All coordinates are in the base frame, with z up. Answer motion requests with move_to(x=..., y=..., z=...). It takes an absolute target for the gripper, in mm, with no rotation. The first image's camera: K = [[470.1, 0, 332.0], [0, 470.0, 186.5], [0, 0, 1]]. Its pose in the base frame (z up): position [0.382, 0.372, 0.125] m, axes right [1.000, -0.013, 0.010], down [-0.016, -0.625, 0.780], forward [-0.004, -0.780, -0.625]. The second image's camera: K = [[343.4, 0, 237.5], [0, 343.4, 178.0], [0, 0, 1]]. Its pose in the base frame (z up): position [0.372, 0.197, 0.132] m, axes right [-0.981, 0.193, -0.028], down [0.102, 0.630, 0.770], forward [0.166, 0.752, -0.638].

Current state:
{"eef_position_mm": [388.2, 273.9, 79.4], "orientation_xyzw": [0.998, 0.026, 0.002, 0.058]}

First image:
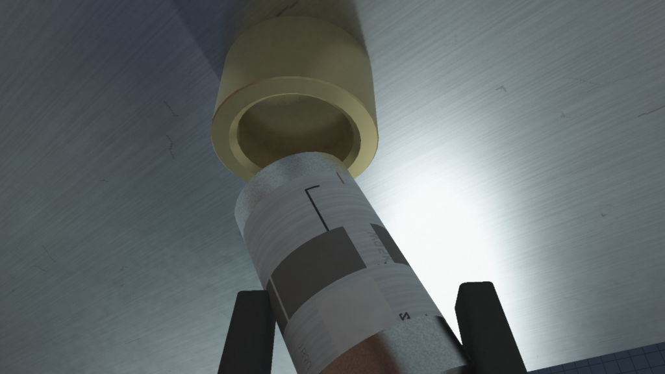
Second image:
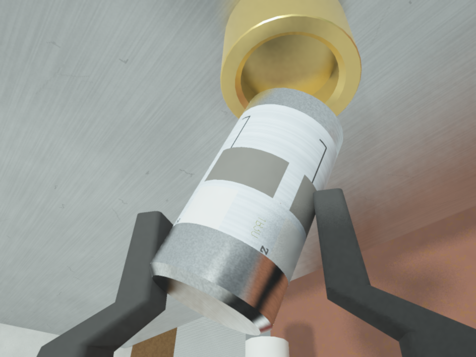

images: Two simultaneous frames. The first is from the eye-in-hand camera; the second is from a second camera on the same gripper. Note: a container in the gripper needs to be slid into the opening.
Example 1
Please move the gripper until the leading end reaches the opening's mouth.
move_to(x=388.4, y=272.2, z=59.9)
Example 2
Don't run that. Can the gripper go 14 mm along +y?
move_to(x=388.2, y=287.9, z=79.4)
